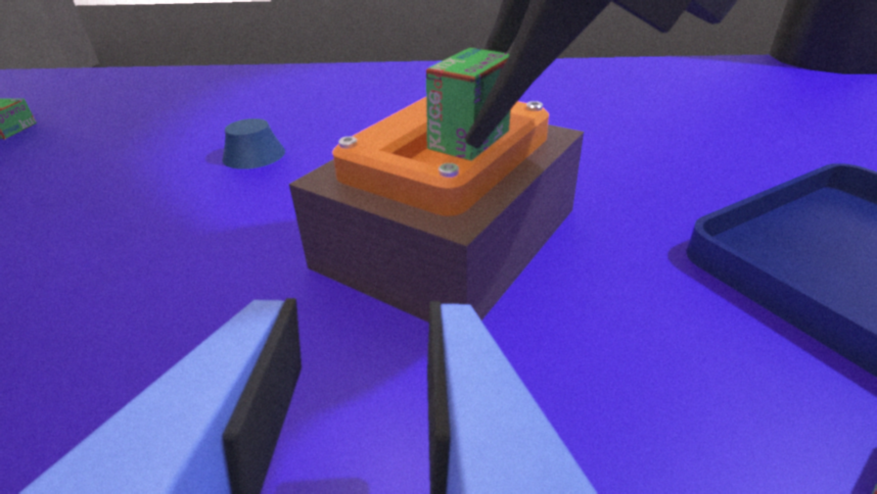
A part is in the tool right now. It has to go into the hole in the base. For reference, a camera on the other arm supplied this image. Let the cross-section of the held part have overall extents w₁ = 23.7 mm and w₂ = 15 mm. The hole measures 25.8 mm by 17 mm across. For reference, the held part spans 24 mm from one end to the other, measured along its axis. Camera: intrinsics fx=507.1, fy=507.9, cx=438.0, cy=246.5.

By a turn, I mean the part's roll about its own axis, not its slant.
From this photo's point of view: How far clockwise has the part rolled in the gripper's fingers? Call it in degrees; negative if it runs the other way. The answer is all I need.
31
